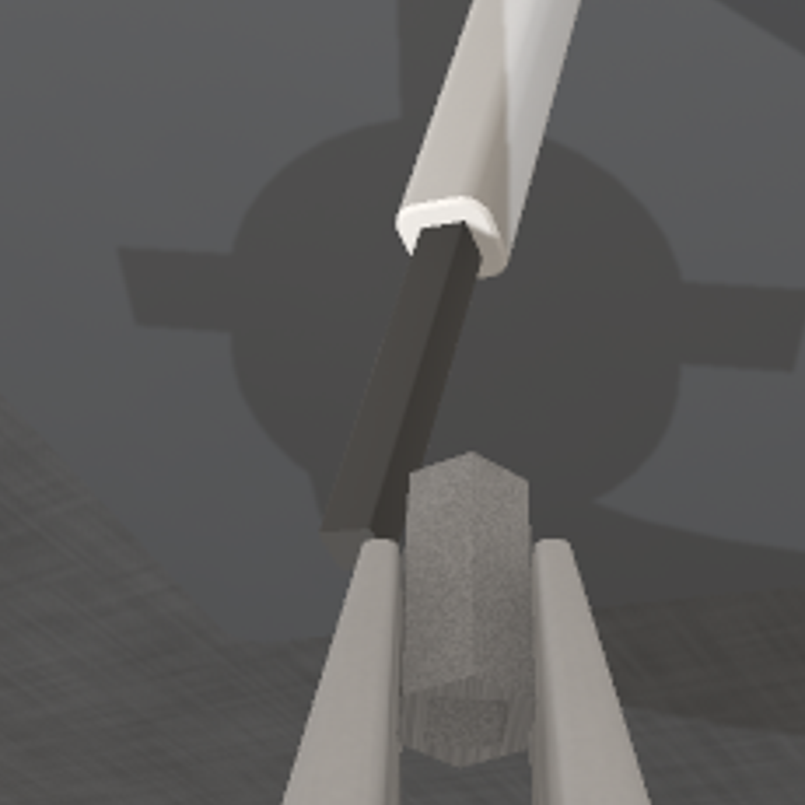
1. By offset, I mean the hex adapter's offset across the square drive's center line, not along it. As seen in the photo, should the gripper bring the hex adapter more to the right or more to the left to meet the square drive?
It should bring it more to the left.
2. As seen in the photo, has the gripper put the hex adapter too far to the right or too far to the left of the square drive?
It has put it too far to the right.
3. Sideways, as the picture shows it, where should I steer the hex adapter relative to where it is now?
Further left
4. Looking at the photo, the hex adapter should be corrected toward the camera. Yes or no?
No
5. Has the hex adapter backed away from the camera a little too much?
No
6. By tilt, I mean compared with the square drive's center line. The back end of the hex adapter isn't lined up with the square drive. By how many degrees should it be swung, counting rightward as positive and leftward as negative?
-10°
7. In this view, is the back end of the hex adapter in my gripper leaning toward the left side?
No
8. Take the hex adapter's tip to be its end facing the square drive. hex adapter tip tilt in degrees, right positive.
-10
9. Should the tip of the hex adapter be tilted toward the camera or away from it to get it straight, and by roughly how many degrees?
Toward the camera, 9°
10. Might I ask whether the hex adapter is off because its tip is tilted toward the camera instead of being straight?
No
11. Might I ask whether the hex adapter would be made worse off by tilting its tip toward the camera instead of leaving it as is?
No
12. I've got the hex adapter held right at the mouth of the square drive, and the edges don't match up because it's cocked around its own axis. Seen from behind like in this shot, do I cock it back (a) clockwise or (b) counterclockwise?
b
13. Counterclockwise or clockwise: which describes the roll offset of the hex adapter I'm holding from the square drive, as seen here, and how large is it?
Clockwise, 25°.
